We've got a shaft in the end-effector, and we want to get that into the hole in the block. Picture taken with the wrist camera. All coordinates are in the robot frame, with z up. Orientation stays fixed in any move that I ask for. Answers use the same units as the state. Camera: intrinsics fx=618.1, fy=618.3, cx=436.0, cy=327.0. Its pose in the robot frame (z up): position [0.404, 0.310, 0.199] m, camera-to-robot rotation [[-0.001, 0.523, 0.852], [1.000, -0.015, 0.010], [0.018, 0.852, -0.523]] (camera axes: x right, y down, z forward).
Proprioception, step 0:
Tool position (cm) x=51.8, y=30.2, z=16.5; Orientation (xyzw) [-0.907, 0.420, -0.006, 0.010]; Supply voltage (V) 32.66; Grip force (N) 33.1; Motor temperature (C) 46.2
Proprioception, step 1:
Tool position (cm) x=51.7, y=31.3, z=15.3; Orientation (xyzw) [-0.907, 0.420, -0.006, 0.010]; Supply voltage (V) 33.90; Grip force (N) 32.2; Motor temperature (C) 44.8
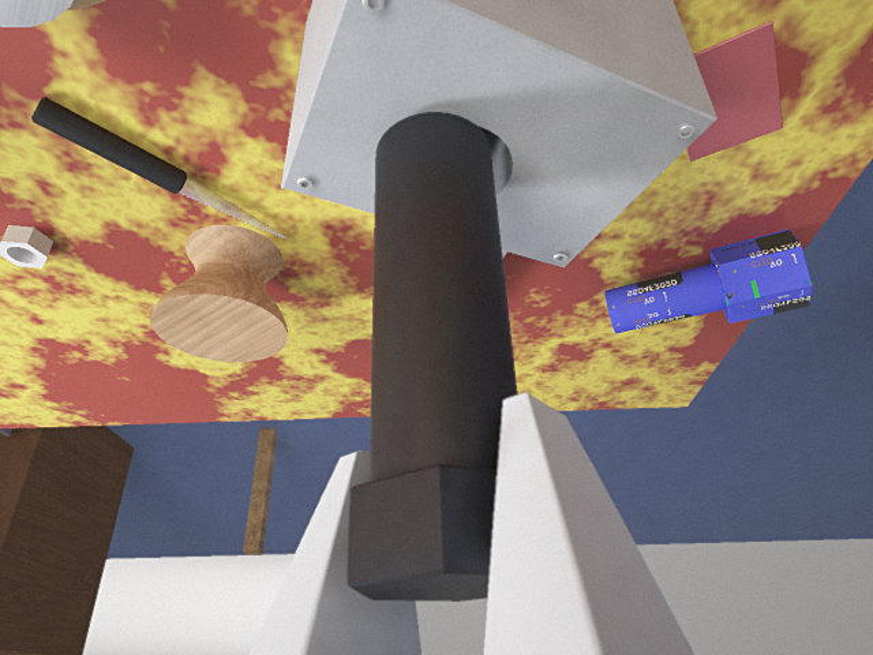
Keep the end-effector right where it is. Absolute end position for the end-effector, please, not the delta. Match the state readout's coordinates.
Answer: x=51.7, y=31.3, z=15.3

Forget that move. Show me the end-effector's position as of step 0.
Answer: x=51.8, y=30.2, z=16.5

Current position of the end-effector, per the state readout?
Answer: x=51.7, y=31.3, z=15.3
